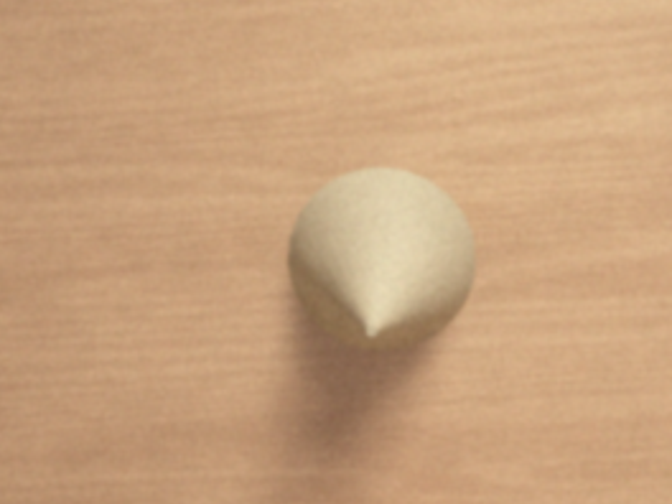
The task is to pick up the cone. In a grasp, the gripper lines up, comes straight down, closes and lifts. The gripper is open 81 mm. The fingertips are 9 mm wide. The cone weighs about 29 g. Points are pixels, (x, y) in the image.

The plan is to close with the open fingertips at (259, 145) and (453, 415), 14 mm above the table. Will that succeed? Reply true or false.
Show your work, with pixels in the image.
Way in: clear.
The fingers overlap it by 38 mm from their tips.
Width at the pads: 34 mm
Once gripped, the pads press on it about 25° from head-on.
Weight: about 29 g
Center of mass: (379, 277), 5 mm horizontally from the middle of where it's gripped
The pads can hold that.
Answer: true
